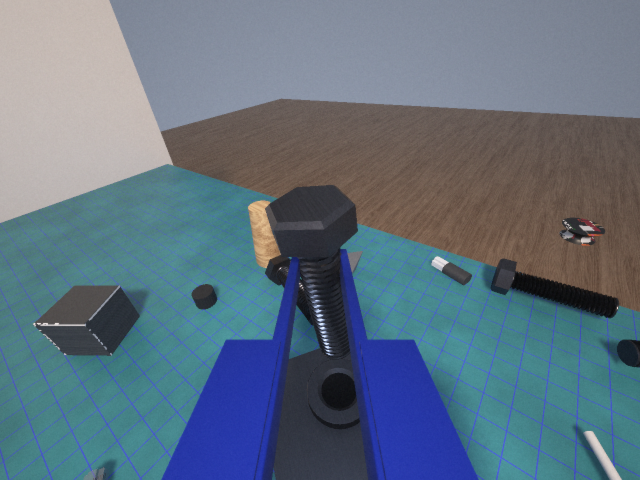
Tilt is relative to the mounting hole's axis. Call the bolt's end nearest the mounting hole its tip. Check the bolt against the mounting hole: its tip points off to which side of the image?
Right
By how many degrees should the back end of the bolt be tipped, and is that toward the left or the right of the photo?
4.7°, toward the right.
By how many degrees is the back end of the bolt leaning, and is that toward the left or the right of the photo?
4.7°, toward the left.
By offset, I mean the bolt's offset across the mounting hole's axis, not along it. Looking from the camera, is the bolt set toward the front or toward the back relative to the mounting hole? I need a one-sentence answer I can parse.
It is set toward the back.
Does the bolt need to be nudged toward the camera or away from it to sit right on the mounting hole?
Toward it
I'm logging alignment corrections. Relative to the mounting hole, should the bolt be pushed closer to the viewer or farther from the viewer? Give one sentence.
It should be pushed closer to the viewer.
